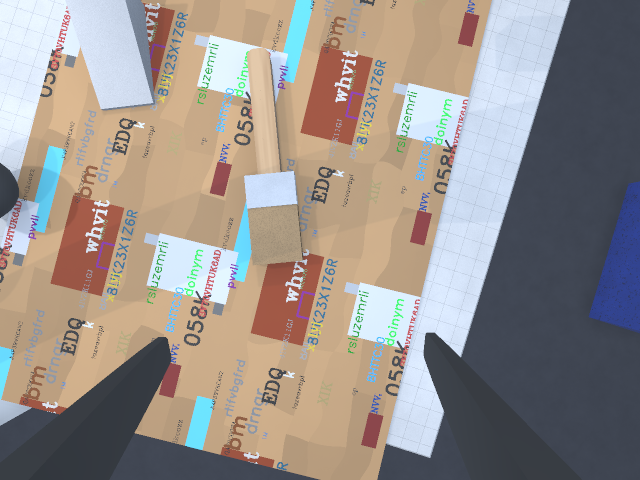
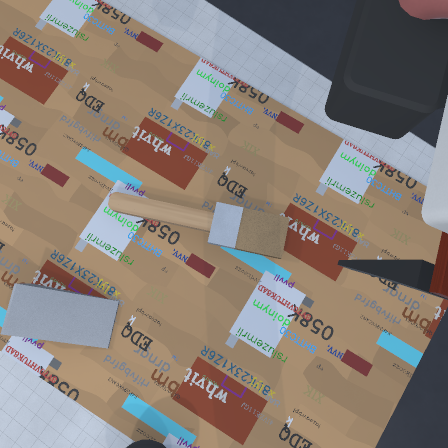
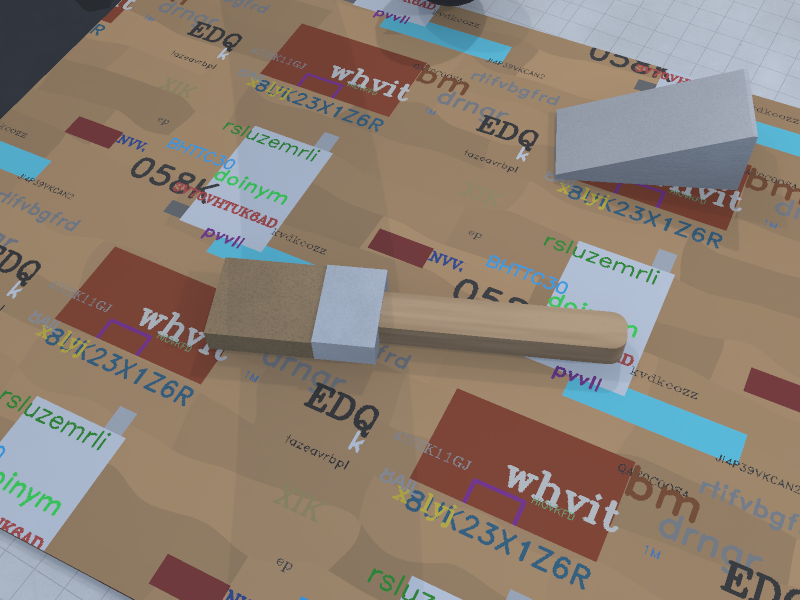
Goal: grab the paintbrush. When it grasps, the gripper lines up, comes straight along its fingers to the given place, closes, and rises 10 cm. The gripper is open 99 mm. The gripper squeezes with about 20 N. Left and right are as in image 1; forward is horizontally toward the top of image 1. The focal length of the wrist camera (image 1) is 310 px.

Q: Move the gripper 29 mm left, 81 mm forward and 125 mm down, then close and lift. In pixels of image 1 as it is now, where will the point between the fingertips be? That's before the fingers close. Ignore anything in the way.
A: (272, 191)

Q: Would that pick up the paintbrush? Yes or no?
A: Yes

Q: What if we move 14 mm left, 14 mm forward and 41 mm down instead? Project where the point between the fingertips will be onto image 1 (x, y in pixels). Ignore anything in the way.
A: (275, 292)

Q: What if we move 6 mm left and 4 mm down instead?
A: (282, 342)
